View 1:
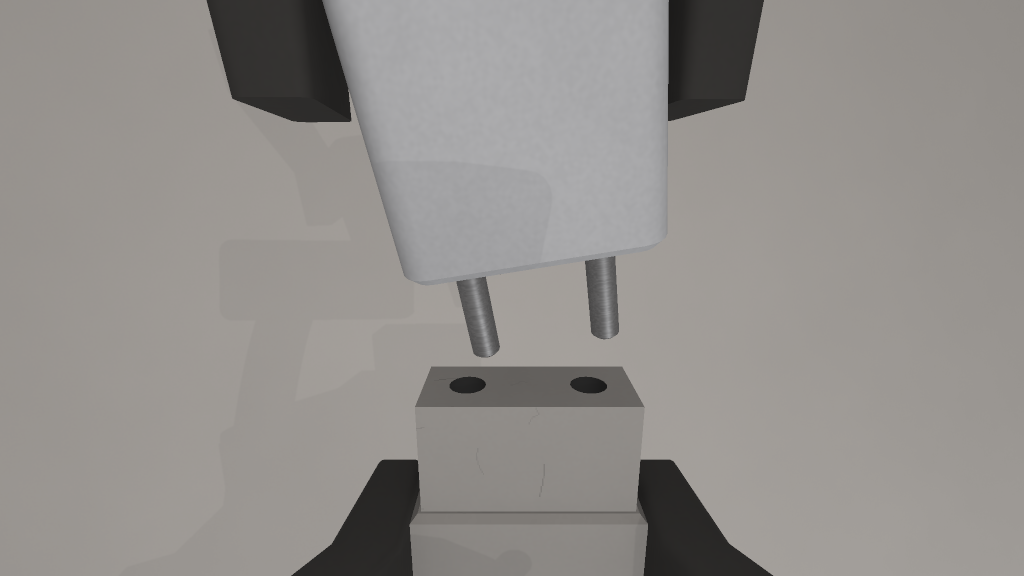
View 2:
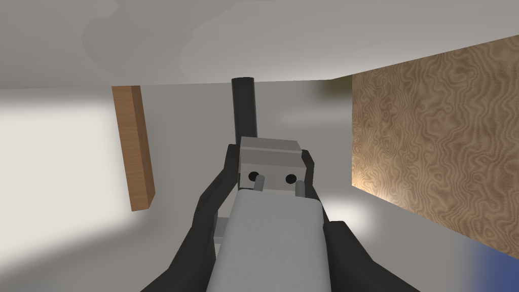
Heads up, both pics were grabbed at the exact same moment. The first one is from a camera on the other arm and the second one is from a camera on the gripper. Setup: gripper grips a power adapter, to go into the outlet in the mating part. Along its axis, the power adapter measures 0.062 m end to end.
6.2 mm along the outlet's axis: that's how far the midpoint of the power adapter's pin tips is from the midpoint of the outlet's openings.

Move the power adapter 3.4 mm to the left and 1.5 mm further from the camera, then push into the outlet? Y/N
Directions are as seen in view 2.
No. Tilt the power adapter's tail end 12° to the right and 10° nearer to the camera, pivoting on its tip. Then make that move, and slide it straight in.
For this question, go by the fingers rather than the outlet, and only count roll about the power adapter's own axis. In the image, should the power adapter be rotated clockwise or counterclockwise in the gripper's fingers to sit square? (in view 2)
counterclockwise
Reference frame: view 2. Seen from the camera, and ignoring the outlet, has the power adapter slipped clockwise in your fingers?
Yes
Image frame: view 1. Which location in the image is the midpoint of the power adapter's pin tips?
(545, 342)
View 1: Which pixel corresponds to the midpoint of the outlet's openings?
(528, 384)
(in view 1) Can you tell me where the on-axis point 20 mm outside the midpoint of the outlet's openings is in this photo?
(529, 259)
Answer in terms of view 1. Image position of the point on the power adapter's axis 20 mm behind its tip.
(528, 224)
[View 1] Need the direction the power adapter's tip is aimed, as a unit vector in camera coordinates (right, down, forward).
[0.15, 0.87, 0.46]
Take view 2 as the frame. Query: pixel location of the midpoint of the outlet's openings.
(272, 177)
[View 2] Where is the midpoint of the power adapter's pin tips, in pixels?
(280, 180)
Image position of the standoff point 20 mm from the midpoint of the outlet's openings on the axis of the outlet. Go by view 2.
(276, 200)
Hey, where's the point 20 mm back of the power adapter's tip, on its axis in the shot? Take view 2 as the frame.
(276, 212)
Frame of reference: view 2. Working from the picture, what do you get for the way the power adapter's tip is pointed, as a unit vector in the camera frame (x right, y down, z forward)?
[0.14, -0.54, 0.83]
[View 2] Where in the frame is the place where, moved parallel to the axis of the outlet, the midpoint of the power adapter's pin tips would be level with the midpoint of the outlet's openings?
(278, 174)
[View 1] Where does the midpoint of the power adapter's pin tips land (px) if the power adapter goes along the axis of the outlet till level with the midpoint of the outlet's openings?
(545, 378)
